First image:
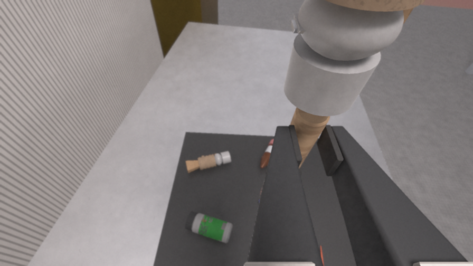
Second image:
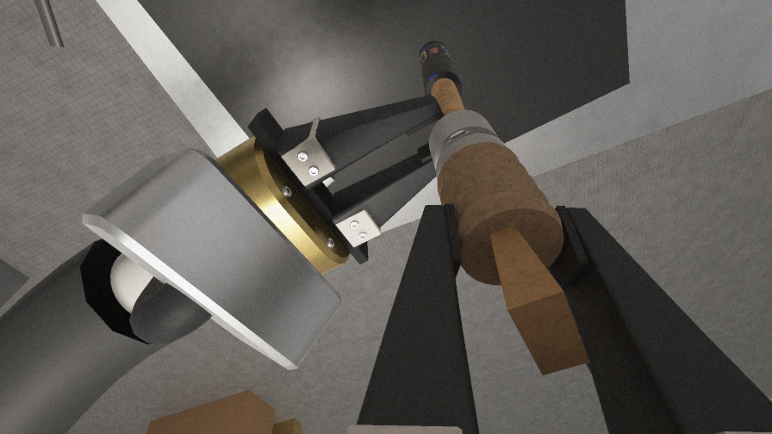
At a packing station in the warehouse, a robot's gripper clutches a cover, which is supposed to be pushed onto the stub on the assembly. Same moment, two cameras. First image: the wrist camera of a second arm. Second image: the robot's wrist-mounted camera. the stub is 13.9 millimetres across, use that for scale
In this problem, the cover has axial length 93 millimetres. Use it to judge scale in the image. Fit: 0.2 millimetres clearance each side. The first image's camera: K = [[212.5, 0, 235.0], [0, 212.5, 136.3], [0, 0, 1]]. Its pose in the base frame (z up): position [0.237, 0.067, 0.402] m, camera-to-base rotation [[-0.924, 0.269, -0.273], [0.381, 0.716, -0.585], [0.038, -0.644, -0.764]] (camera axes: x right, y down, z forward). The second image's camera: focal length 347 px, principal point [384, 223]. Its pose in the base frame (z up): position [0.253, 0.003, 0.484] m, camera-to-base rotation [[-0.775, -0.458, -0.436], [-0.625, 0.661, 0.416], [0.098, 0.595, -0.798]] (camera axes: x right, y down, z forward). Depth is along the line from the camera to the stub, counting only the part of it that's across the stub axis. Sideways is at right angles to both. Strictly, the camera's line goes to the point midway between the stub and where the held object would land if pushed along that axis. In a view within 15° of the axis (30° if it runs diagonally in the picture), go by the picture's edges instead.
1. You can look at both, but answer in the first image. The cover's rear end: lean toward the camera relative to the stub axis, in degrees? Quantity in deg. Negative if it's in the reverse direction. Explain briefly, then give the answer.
If it were straight, the cover would be seen about 48° from end-on
It's seen about 51° from end-on
Its rear end leans 51 - 48 = 3° away from the camera, so its leading end points toward the camera
=> -3
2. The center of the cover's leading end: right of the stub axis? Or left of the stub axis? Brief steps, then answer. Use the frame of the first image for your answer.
Leading end at [317, 91], stub at [313, 111]
Gap along the axis ≈ 10.8 mm
Pushed straight on, it lands at [309, 109]
Its miss has a component of 4.4 px left
Scale that way ≈ 2.54 px/mm
Offset = 4.4 / 2.54 = 1.7 mm
=> left
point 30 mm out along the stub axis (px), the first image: [345, 45]
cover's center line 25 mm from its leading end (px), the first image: [346, 21]
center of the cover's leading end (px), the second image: [459, 140]
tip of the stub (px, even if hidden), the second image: [456, 133]
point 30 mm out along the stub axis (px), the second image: [466, 167]
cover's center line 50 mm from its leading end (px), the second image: [492, 209]
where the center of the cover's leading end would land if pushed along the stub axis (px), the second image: [456, 129]
